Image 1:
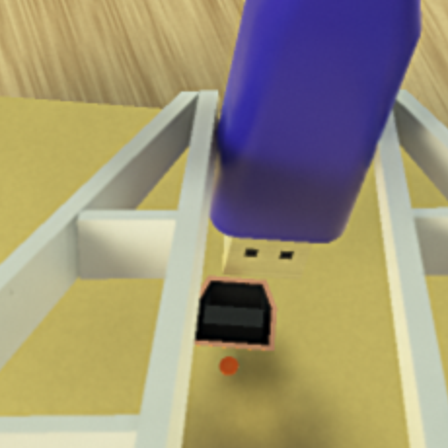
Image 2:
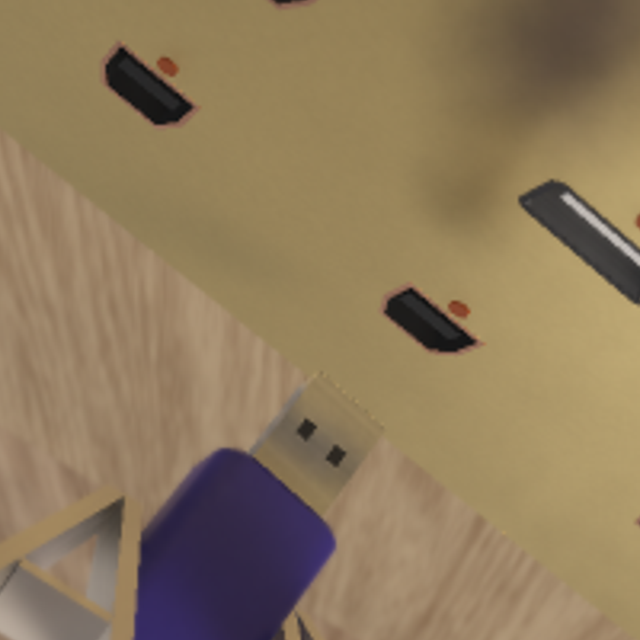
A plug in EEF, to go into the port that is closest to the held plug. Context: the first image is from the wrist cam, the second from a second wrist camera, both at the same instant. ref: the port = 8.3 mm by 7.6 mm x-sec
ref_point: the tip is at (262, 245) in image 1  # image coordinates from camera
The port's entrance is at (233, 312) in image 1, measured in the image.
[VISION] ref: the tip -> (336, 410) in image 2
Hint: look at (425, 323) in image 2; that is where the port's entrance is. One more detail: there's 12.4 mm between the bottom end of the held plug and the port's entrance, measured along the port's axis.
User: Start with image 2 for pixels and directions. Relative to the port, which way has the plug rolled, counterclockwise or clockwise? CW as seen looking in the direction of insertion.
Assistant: counterclockwise
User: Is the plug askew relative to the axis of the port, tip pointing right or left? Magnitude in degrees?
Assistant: right, 3 degrees
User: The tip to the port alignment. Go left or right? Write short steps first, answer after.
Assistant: Tip at (336, 410), port at (425, 323)
Gap along the axis ≈ 12.4 mm
Pushed straight in, it lands at (402, 308)
Its miss has a component of 27.6 px left
Scale that way ≈ 10.68 px/mm
Offset = 27.6 / 10.68 = 2.6 mm
Answer: right
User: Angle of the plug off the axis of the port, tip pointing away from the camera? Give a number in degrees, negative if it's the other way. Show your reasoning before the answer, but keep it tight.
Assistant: If it were straight, the plug would be seen about 68° from end-on
It's seen about 59° from end-on
Its back end leans 68 - 59 = 9° towards the camera, so its tip points away from the camera
Answer: 9
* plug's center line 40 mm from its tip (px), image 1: (324, 34)
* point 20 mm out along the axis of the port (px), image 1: (239, 206)
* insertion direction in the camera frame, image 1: [-0.07, 0.70, 0.71]
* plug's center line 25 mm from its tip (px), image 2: (182, 615)
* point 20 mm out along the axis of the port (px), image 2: (317, 492)
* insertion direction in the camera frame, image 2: [0.52, -0.77, 0.36]
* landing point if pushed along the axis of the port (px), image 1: (257, 308)
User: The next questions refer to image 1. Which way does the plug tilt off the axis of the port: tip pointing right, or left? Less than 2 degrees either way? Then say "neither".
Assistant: left
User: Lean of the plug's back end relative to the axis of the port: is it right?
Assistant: yes
